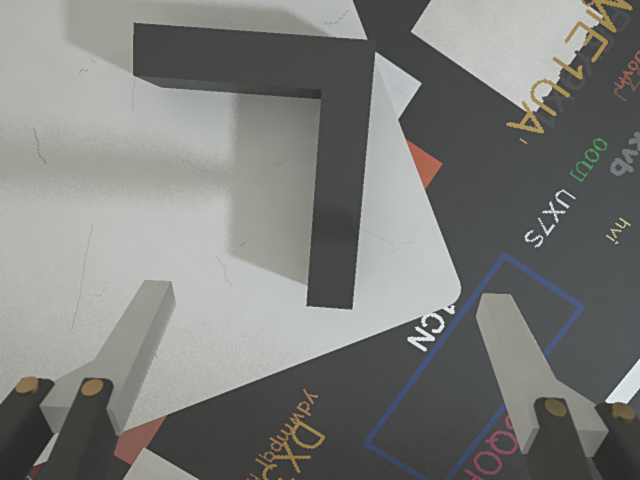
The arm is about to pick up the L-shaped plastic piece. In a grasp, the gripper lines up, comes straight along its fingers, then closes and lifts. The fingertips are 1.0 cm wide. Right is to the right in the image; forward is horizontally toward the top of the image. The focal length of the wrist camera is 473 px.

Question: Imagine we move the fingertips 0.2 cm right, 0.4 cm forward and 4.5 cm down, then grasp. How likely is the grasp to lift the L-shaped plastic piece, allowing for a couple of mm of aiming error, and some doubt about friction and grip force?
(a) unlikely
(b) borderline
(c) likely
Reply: c
